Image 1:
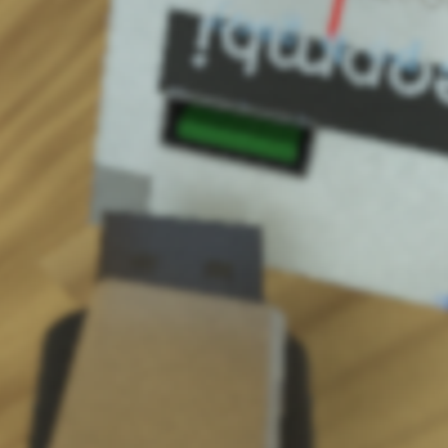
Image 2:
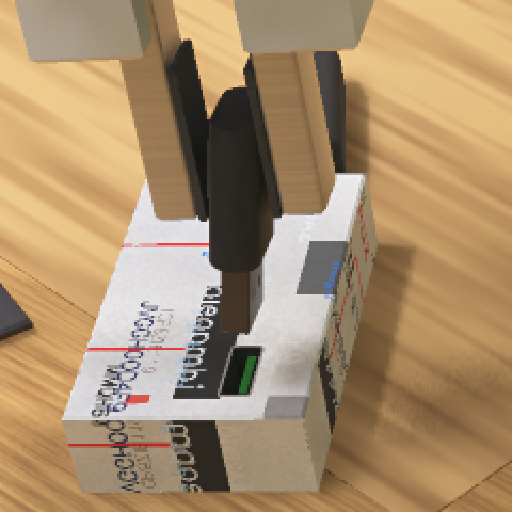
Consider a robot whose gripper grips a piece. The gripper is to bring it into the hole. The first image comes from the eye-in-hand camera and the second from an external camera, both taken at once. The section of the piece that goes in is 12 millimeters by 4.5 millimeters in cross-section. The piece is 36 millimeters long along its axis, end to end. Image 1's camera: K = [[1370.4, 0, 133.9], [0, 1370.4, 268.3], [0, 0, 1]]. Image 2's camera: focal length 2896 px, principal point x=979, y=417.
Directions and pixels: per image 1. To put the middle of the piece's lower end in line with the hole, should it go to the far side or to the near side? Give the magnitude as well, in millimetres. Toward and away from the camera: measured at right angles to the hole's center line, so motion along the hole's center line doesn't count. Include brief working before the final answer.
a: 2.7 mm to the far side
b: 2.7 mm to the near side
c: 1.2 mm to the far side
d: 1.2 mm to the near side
Image 1: leading end at x=179, y=237, hole at x=236, y=135
Image 2: leading end at x=242, y=317, hole at x=241, y=371
Let g be the gap along the axis, d the offset away from image 1's camera, and s the offset to the right in image 1
s ≈ -1.0 mm
In image 1 it looks 8.6 mm out along the axis: 0.5 g + 0.87 d + 0.01 s = 8.6
In image 2 it looks 8.4 mm out along the axis: 0.78 g - 0.3 d + 0.55 s = 8.4
Solving: g = 12.5 mm, d = 2.7 mm
Final answer: b

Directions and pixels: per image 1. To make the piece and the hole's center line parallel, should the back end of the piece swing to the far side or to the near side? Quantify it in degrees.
Near side, 4°

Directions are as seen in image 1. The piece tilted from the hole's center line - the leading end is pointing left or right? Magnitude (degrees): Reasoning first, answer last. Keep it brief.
Leading end at x=179, y=237
10 mm back along its center line: x=176, y=330
If it were straight, that would be at x=147, y=313
The difference has a component of 33.5 px right
At about 14.43 px/mm, that's 33.5 / 14.43 = 2.3 mm
Its back end leans asin(2.3 / 10) = 13° that way, so its leading end points left
Final answer: Left, 13°

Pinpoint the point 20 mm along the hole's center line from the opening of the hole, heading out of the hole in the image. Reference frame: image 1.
x=182, y=269

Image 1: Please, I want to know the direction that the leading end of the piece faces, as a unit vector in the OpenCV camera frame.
[0.05, -0.67, 0.74]

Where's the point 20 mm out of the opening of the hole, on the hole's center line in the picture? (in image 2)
x=220, y=274

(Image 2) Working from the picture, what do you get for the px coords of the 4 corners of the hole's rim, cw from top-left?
x=233, y=347, x=262, y=347, x=248, y=395, x=219, y=395

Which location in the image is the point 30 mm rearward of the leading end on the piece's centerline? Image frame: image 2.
x=241, y=146

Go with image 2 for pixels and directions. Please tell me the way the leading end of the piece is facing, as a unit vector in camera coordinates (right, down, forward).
[-0.12, 0.87, 0.47]

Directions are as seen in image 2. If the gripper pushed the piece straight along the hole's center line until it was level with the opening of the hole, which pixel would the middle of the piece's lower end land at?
x=254, y=377

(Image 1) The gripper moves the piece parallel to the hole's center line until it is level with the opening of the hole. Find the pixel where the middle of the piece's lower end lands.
x=213, y=157

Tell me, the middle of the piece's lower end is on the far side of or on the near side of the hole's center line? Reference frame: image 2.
Near side
